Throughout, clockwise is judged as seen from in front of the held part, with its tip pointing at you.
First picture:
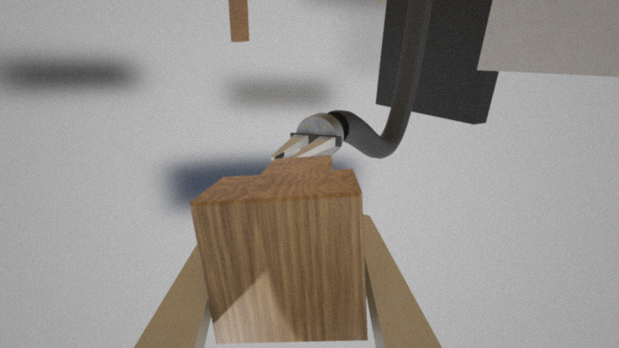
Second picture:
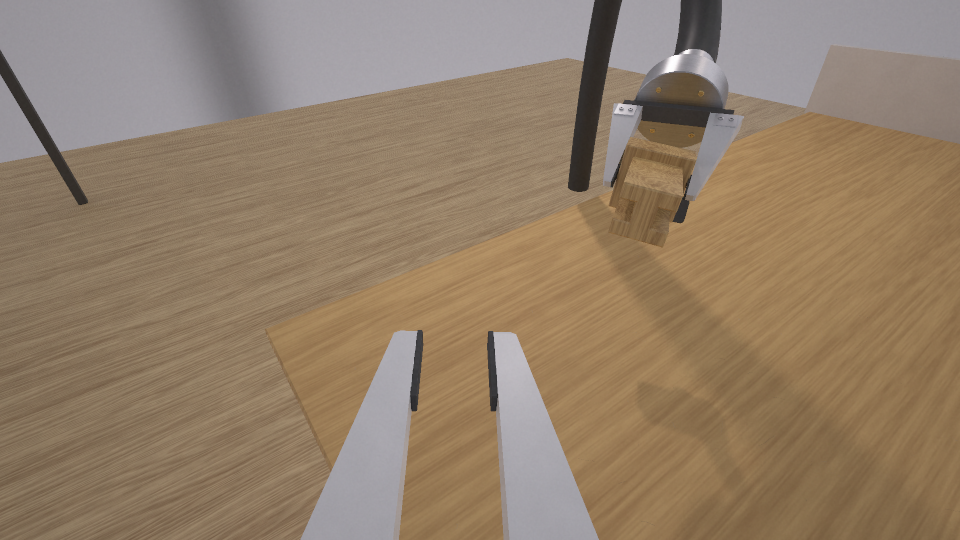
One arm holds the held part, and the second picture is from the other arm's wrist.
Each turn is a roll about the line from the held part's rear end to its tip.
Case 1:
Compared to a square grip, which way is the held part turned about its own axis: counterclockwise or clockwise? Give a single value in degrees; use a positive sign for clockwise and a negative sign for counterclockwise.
6

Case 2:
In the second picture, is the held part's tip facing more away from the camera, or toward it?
toward
